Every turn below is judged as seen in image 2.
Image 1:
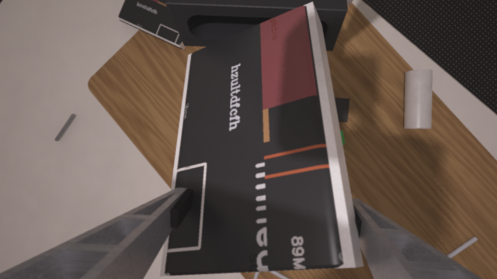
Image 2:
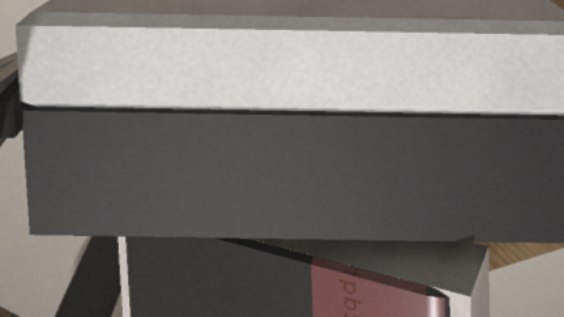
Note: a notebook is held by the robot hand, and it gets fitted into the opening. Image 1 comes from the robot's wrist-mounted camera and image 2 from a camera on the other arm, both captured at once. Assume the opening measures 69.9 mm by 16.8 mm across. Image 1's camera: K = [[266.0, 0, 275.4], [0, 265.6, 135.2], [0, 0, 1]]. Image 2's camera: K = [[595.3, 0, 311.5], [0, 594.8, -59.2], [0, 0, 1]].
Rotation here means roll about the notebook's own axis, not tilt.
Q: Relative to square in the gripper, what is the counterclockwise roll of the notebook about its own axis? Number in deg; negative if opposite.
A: -28
